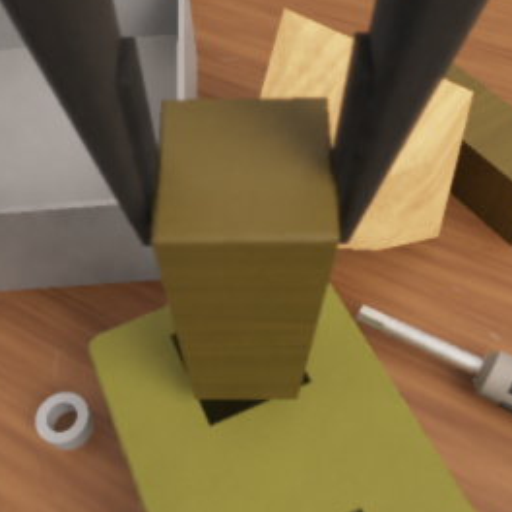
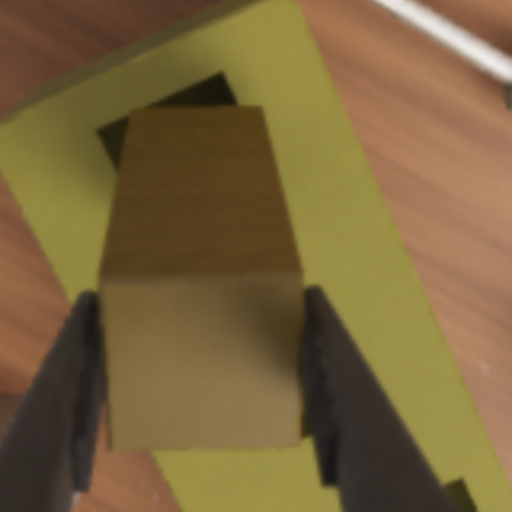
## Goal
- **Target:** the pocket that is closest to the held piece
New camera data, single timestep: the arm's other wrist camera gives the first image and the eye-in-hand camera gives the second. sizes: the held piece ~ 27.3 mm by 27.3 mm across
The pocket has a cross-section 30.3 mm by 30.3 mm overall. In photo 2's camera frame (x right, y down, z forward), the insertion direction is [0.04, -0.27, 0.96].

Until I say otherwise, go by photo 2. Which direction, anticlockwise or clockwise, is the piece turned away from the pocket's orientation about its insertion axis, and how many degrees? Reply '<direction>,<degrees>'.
clockwise,24
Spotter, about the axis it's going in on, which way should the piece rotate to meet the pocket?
Counterclockwise
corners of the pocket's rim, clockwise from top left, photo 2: [94, 129], [223, 70], [281, 196], [156, 251]
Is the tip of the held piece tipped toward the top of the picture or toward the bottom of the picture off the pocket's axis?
up
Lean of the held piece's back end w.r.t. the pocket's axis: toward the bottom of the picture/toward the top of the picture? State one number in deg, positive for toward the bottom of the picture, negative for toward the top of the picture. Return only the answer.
5
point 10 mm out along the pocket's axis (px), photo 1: [236, 341]
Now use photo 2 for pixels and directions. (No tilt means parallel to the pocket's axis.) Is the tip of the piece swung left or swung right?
It's swung left.
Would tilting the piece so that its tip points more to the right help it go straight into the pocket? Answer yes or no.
yes
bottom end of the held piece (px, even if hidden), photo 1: [245, 352]
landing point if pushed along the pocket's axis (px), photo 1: [246, 358]
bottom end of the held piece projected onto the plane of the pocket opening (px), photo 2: [198, 163]
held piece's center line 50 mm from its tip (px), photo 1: [245, 264]
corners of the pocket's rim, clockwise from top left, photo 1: [169, 335], [264, 296], [312, 381], [209, 426]
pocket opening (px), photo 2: [188, 163]
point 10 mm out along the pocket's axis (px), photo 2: [186, 175]
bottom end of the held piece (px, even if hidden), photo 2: [197, 167]
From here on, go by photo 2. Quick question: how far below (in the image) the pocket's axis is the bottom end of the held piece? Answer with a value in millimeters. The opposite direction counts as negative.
0.1
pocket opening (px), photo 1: [238, 357]
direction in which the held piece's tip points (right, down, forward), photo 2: [0.00, -0.36, 0.93]
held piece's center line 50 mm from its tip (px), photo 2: [200, 268]
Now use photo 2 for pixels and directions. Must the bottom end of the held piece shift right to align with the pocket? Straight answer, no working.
no
